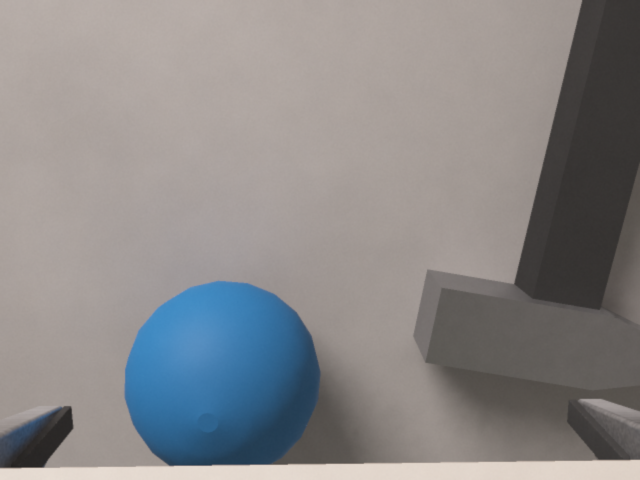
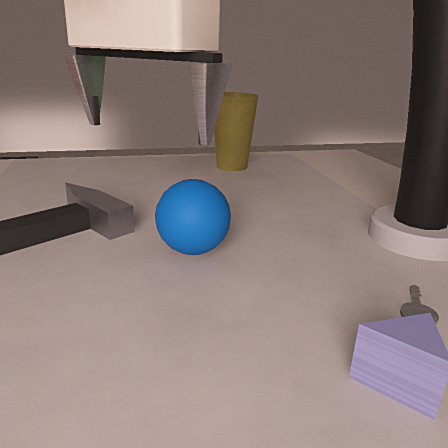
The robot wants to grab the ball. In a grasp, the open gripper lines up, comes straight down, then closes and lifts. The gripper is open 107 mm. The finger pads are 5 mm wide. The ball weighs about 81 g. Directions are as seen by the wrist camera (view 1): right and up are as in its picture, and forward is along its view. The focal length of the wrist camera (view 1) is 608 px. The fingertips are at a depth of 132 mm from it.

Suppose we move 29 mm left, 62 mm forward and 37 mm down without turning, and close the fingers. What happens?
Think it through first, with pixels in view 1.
Open fingertips: (60, 476) and (396, 472)
Their height above the table: 46 mm
Way in: clear.
The fingers overlap it by 6 mm from their tips.
They meet a corner or a slope.
That's too steep for friction to hold.
Answer: It slips out as the fingers close.
